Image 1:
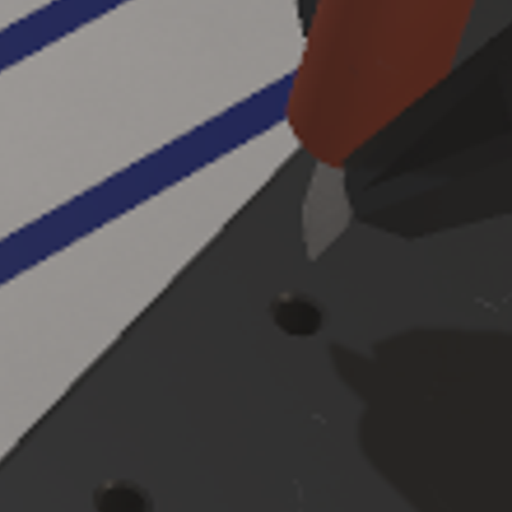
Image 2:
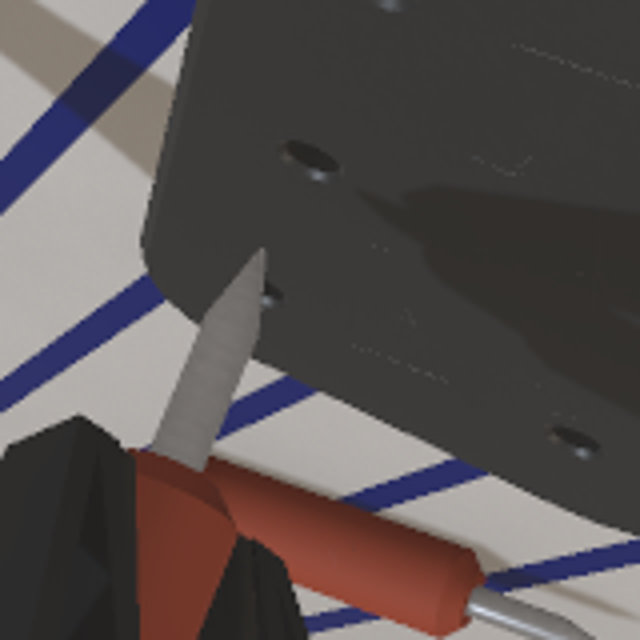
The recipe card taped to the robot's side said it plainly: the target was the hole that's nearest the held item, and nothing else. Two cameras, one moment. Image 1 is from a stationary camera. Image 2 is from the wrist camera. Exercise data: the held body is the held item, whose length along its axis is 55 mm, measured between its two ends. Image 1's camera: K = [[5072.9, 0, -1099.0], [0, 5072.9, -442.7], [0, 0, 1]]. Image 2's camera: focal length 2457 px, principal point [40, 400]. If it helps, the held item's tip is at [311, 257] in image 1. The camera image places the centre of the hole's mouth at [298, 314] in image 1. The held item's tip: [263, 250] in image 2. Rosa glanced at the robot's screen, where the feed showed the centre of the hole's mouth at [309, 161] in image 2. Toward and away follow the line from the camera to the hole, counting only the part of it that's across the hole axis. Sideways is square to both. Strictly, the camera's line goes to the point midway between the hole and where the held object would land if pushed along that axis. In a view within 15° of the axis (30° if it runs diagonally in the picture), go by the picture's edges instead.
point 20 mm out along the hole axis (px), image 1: [340, 140]
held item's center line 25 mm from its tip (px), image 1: [379, 50]
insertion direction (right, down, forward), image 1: [0.03, 0.75, 0.66]
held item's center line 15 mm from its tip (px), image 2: [170, 473]
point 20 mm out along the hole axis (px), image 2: [168, 442]
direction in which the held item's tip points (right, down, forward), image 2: [0.39, -0.89, 0.24]
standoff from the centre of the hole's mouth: 7 mm
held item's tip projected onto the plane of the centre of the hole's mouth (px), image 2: [308, 160]
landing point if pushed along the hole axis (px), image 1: [298, 312]
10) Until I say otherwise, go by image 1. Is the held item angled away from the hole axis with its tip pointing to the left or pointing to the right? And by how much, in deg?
left, 3 degrees
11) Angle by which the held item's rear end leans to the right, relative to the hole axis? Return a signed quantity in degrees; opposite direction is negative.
3
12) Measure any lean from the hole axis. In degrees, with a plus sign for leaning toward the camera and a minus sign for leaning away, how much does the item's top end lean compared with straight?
+3°
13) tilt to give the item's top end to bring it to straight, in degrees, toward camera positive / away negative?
-3°
